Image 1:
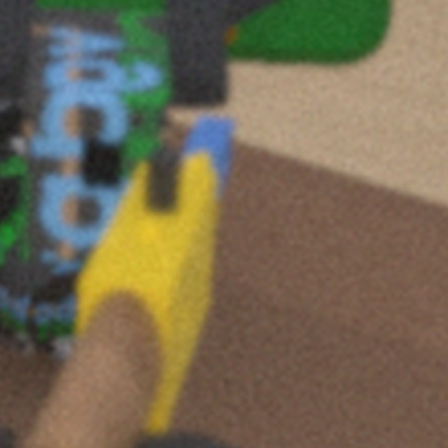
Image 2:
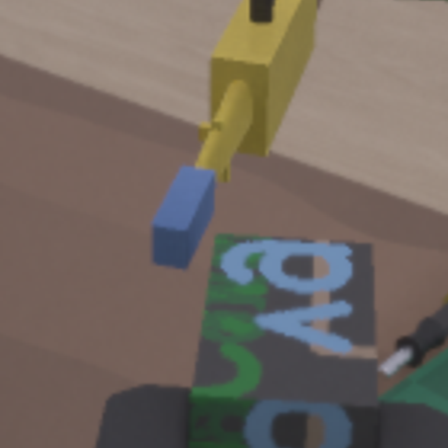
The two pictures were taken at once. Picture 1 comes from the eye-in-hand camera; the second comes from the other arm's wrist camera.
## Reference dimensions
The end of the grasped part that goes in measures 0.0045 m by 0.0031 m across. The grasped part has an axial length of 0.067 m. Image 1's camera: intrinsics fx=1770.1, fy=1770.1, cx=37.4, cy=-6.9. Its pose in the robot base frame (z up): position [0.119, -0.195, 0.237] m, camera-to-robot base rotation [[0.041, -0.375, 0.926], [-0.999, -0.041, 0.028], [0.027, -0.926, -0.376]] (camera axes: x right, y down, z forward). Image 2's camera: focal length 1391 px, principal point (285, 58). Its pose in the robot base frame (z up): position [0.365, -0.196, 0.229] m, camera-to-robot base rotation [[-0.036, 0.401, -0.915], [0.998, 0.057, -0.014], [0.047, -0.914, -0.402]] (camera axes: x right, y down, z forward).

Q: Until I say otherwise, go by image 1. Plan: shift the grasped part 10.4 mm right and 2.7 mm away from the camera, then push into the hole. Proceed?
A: No. That move goes the wrong way. Tilt the grasped part's back end 10° right and 7° away from the camera, pivoting on its leading end. Move the grasped part 10.4 mm left and 2.7 mm away from the camera. Then push it straight in.
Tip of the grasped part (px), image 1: (215, 140)
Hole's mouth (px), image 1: (102, 164)
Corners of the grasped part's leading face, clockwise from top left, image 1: (199, 114), (234, 118), (231, 165), (196, 161)
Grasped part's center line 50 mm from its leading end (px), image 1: (109, 390)
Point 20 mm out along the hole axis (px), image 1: (100, 272)
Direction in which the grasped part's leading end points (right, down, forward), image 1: [0.23, -0.24, 0.94]
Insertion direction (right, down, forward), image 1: [0.04, -0.35, 0.94]
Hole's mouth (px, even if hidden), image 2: (282, 300)
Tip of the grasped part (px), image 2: (168, 247)
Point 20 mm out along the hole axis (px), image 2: (290, 183)
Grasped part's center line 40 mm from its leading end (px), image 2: (278, 27)
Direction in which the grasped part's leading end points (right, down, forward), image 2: [-0.23, 0.49, -0.84]
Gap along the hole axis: 1.5 mm
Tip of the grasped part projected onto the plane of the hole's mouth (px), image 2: (166, 257)
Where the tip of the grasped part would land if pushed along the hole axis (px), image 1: (214, 132)
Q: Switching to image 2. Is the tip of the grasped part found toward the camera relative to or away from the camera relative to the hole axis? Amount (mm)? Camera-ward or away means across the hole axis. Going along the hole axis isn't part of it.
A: Toward, 2.9 mm
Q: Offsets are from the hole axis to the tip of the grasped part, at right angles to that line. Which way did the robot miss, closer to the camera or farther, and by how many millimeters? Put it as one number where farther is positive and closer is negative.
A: -2.9 mm
